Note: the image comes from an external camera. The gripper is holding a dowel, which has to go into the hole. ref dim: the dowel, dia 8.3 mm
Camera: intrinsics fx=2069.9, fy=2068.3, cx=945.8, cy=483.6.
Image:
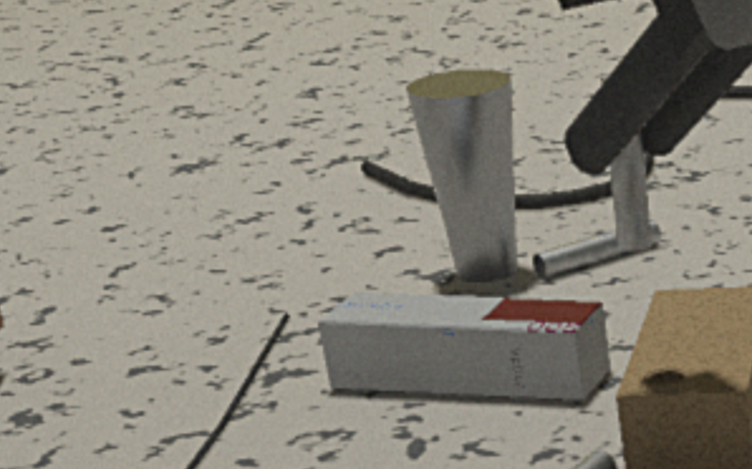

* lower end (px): [634, 245]
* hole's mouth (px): [665, 375]
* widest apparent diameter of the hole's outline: 38 px
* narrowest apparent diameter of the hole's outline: 15 px
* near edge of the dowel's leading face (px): [635, 251]
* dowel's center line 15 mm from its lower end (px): [629, 185]
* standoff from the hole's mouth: 31.4 mm
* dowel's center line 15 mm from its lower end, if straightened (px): [627, 185]
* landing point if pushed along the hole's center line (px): [649, 365]

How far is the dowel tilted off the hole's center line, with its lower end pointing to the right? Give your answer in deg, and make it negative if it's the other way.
-1

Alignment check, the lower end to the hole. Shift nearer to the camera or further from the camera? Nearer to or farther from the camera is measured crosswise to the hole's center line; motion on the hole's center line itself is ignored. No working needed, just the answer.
nearer

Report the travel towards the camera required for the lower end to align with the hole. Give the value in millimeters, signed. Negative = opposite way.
7.5
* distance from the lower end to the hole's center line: 8.4 mm
